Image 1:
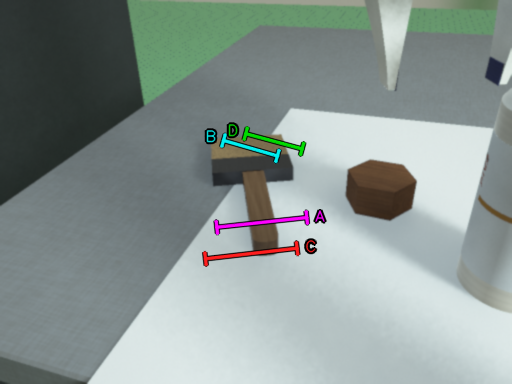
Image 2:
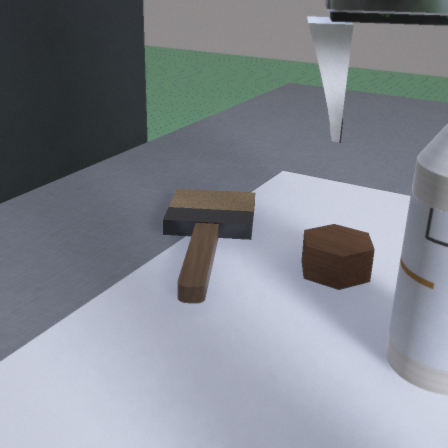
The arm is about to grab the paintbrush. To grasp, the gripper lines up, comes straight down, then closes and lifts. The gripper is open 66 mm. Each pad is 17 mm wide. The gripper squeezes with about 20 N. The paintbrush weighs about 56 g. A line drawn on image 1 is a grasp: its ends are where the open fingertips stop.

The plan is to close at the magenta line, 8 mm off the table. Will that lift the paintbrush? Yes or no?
Yes
